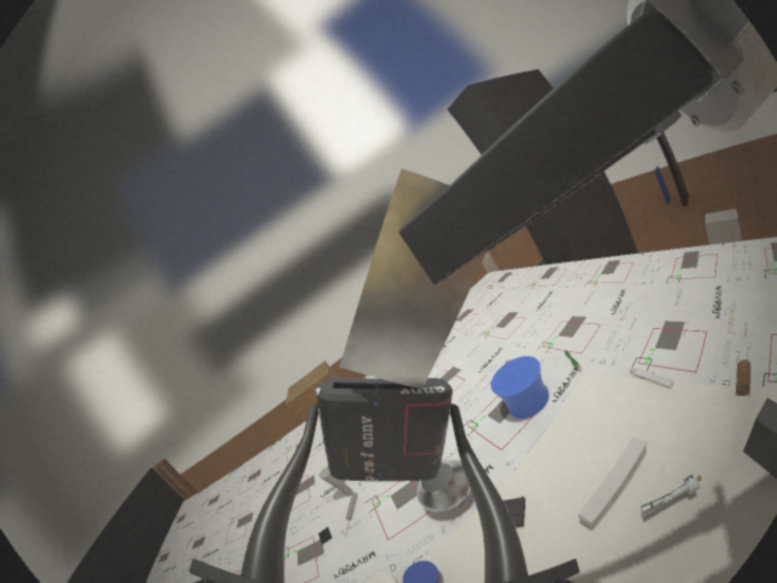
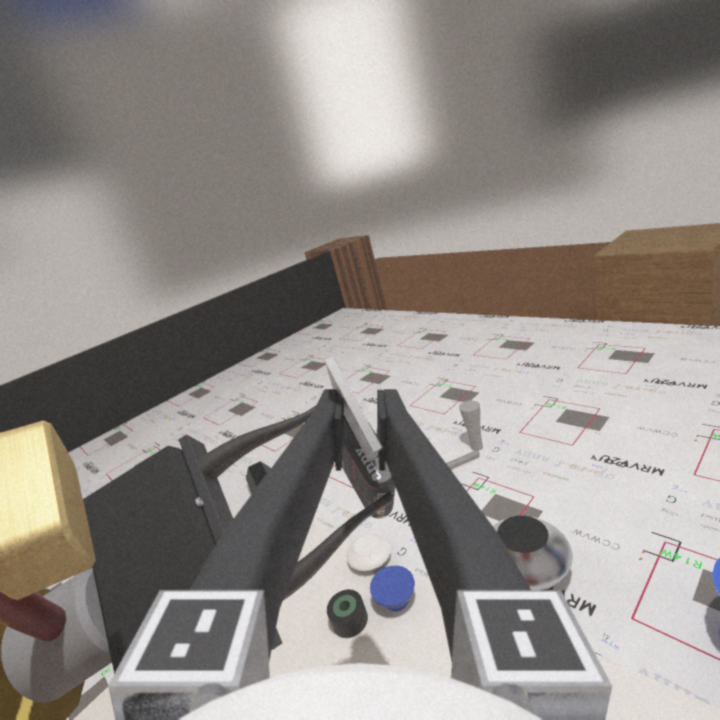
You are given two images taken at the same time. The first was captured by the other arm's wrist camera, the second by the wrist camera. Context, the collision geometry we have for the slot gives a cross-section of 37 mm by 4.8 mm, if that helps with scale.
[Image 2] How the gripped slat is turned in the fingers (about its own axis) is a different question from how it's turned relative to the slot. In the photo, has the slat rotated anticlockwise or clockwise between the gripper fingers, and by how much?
It has rotated 28° anticlockwise between the fingers.

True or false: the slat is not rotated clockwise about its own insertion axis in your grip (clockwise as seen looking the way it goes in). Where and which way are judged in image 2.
True

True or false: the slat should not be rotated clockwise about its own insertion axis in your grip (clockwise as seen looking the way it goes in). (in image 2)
False

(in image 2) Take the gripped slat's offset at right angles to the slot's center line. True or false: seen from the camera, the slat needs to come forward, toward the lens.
False

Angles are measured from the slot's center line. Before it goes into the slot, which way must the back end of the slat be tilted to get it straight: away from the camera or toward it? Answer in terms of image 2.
The back end must be tilted 19° away from the camera.

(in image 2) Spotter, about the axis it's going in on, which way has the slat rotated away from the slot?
Clockwise
